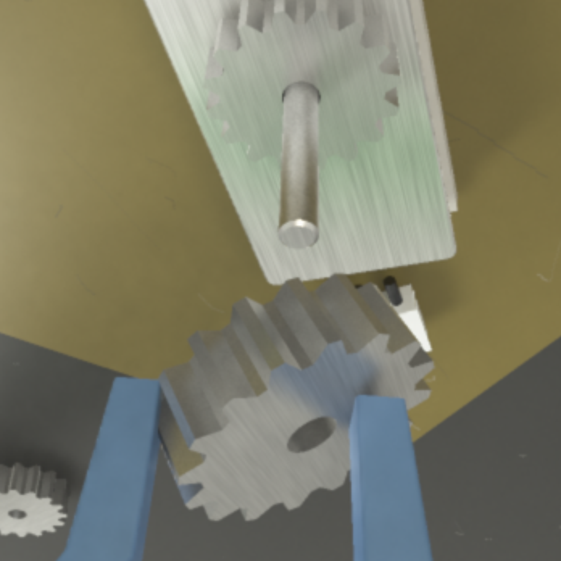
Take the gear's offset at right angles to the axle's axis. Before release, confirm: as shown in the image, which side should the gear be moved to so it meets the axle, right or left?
Right
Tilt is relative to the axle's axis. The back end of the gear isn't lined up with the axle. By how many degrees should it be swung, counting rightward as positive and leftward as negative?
-28°
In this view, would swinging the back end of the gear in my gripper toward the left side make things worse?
No
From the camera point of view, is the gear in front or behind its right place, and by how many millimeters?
Behind, 5.5 mm
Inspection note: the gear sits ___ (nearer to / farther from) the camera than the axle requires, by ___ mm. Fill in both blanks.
Farther from, 5.5 mm
